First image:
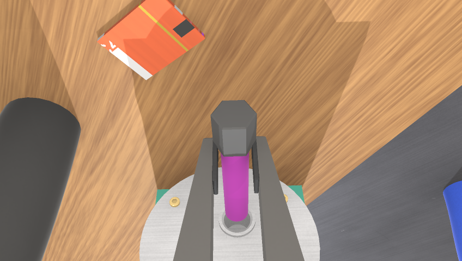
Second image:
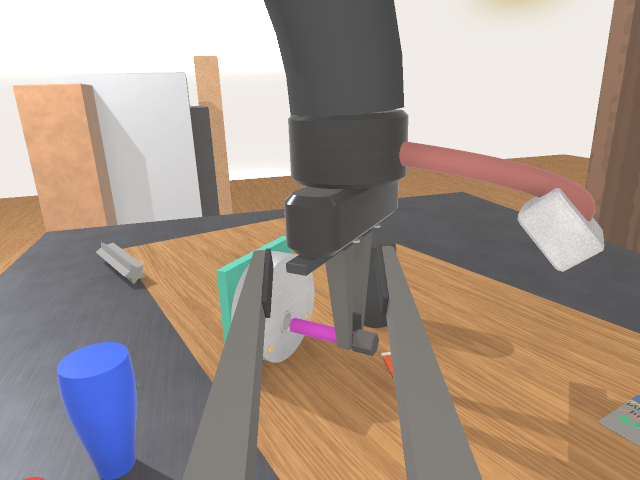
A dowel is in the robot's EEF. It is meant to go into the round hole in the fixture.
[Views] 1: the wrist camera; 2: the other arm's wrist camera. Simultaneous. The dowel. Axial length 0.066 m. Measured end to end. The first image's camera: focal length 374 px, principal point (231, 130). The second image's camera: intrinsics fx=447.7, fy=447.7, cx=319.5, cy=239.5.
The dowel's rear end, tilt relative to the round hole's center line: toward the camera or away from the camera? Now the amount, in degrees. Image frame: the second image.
0°
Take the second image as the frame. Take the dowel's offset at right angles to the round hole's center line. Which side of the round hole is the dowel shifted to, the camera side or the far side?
The far side, 0.8 mm.
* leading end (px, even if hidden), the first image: (236, 211)
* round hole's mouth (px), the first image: (237, 218)
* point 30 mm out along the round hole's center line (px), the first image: (236, 183)
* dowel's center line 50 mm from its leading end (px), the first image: (234, 144)
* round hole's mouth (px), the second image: (287, 322)
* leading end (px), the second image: (292, 324)
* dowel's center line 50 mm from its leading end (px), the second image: (353, 339)
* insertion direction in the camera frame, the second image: [-0.88, -0.12, 0.46]
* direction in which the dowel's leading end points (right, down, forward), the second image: [-0.88, -0.12, 0.46]
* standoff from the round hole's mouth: 4.2 mm
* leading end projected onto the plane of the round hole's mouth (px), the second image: (288, 323)
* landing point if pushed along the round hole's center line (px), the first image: (236, 215)
